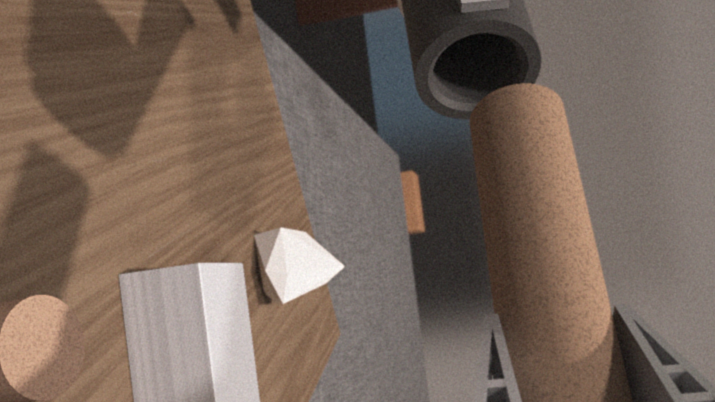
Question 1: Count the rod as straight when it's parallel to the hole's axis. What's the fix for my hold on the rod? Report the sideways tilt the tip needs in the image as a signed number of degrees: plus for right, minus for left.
-4°

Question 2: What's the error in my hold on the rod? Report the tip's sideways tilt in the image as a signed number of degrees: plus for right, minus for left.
4°

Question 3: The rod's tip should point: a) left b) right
a

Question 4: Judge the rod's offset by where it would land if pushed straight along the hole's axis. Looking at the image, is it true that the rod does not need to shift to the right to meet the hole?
Yes
